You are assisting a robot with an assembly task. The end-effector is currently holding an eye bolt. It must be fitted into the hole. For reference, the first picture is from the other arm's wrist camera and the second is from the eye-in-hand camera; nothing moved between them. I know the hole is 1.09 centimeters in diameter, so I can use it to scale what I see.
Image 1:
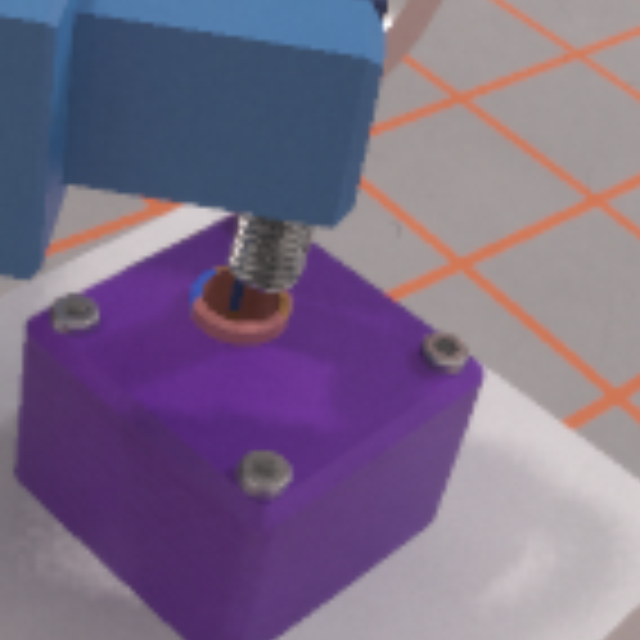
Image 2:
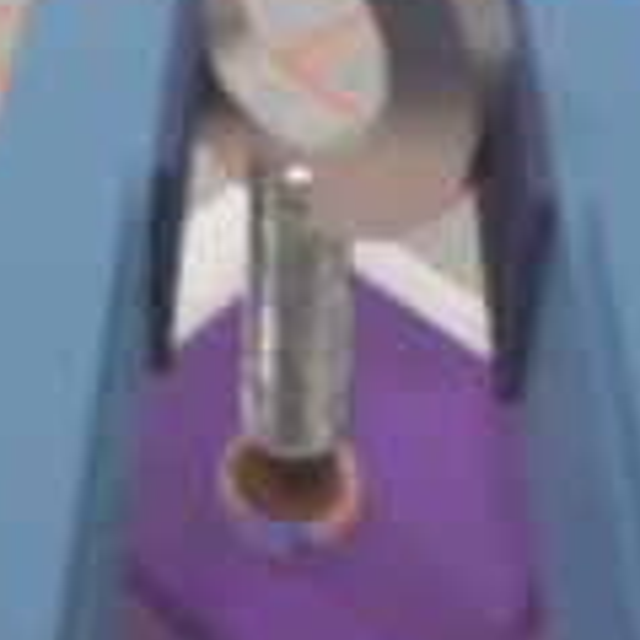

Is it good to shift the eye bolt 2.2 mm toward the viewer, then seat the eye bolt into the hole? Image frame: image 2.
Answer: No. Swing the eye bolt's back end 2 degrees to the right and 5 degrees toward the viewer, pivoting on its bottom. Then make that move, and slide it straight in.
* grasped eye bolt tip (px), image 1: (263, 269)
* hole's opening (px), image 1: (241, 296)
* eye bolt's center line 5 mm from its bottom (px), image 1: (272, 240)
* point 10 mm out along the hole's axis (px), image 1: (252, 239)
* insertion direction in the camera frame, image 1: [-0.04, 0.79, 0.61]
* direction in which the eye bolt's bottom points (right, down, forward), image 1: [-0.13, 0.79, 0.60]
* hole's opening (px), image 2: (289, 475)
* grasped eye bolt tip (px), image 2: (292, 420)
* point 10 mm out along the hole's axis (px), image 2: (295, 405)
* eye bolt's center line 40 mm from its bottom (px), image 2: (304, 77)
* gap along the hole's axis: 5.2 mm
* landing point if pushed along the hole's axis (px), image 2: (289, 455)
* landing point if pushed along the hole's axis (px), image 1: (257, 298)
